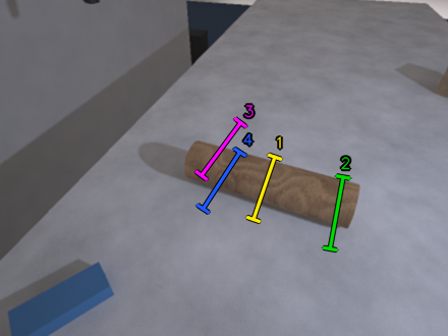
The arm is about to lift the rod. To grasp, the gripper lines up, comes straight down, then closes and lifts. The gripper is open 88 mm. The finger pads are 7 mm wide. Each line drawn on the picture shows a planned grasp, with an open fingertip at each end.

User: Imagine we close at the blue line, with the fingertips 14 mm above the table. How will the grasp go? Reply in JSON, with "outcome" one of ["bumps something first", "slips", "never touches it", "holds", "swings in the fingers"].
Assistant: {"outcome": "holds"}
